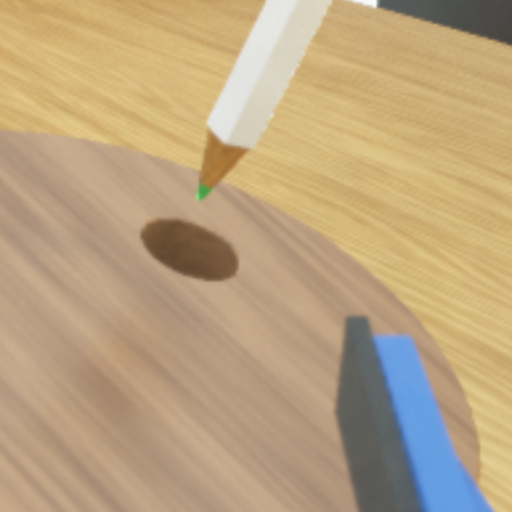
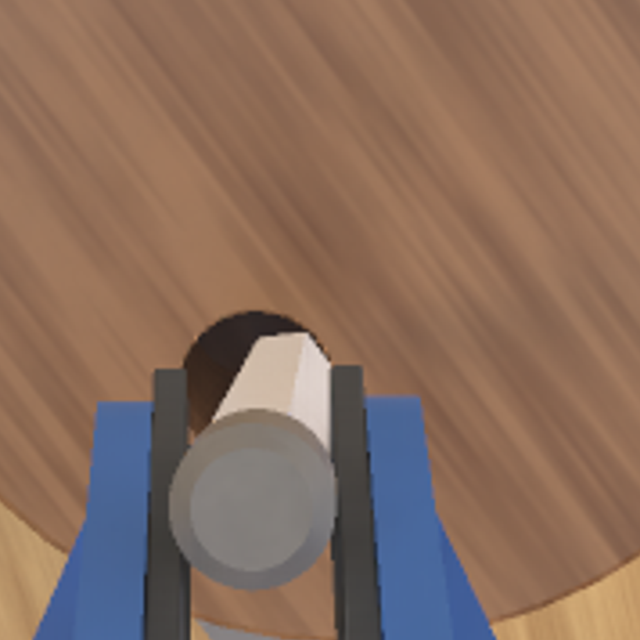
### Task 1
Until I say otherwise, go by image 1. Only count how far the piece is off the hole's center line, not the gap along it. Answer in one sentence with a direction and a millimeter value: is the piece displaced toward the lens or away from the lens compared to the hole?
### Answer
It is displaced 4 mm toward the lens.

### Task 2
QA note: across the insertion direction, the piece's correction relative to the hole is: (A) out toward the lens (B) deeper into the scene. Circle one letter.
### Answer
B

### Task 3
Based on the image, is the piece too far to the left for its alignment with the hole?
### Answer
Yes

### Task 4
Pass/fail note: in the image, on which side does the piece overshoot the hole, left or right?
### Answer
Left

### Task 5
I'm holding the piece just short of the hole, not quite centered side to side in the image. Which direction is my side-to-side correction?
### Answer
Rightward.

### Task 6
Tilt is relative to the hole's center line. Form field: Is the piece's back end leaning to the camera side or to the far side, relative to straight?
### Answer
The back end leans 6° to the camera side.

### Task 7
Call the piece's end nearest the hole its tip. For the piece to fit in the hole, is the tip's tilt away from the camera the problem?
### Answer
Yes

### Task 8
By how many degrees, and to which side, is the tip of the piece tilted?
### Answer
4° to the left
